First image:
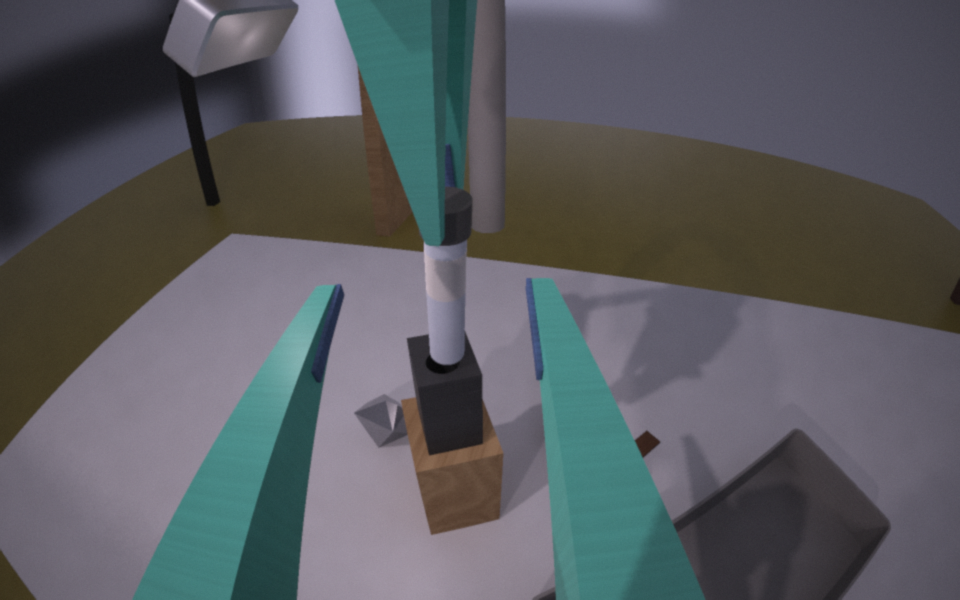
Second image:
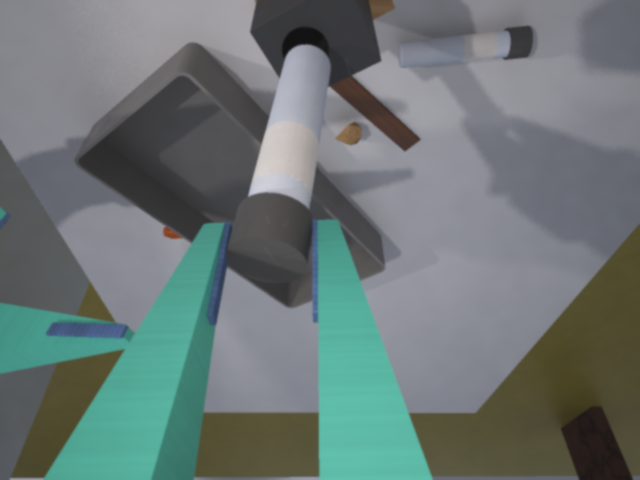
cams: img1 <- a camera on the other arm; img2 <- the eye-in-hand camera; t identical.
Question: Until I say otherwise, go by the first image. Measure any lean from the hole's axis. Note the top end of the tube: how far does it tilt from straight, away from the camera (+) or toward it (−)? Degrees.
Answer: -8°
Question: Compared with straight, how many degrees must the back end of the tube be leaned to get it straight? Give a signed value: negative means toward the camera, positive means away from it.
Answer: +8°
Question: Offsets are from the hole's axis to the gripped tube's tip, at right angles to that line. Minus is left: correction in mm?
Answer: -3 mm
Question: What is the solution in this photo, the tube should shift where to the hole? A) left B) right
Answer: A
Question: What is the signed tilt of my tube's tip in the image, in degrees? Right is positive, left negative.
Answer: -2°
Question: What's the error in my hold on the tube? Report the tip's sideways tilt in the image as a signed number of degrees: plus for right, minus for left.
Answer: -2°
